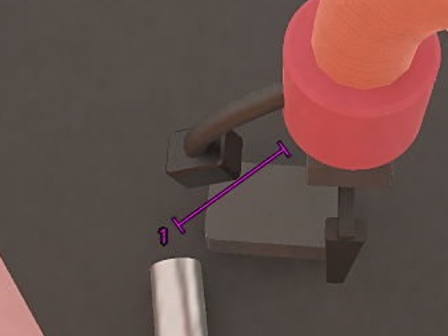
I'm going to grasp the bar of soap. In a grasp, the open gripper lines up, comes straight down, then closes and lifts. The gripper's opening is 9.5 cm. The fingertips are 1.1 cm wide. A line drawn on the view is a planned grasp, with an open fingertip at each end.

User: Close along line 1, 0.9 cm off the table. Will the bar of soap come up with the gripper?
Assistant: No
